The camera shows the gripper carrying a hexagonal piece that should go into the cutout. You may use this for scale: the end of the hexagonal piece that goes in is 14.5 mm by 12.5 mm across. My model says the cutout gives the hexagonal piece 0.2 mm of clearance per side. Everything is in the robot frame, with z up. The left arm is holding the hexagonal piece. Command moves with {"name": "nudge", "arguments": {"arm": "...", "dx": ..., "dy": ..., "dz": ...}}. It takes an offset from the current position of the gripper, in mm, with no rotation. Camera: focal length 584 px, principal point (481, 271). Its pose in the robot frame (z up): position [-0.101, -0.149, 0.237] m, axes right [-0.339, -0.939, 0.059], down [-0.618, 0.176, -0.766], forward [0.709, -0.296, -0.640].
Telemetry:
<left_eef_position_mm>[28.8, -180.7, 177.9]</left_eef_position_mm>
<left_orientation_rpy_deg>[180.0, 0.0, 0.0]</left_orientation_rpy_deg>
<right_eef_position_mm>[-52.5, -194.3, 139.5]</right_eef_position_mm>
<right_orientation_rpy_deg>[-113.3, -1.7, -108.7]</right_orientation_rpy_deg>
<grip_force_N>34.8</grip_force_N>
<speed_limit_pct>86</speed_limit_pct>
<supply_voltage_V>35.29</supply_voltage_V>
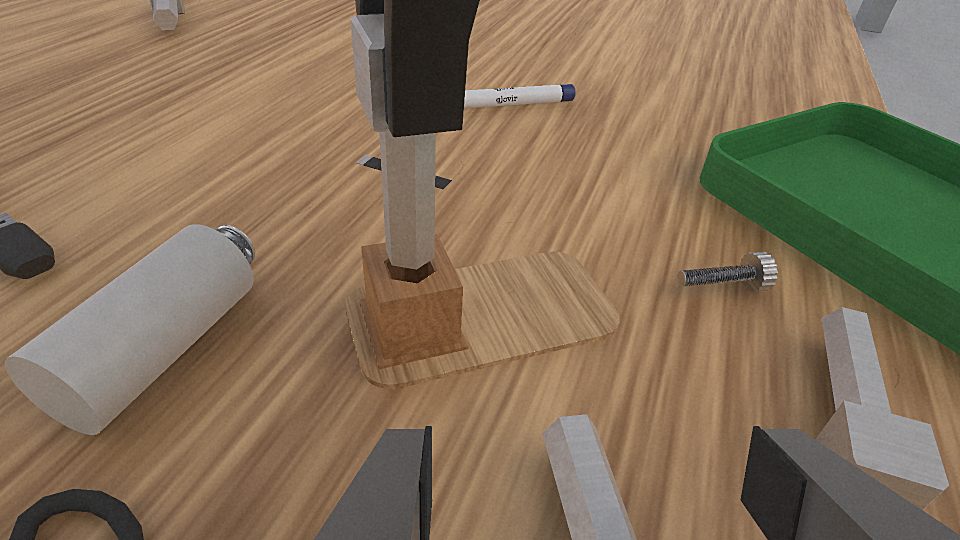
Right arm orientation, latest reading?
[-113.3, -1.7, -108.7]
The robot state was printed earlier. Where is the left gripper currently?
[28.8, -180.7, 177.9]
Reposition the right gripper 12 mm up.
{"name": "nudge", "arguments": {"arm": "right", "dx": 0.0, "dy": 0.0, "dz": 12.0}}
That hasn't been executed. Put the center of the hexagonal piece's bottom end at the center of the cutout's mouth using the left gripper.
{"name": "nudge", "arguments": {"arm": "left", "dx": 0.0, "dy": 0.0, "dz": -4.5}}
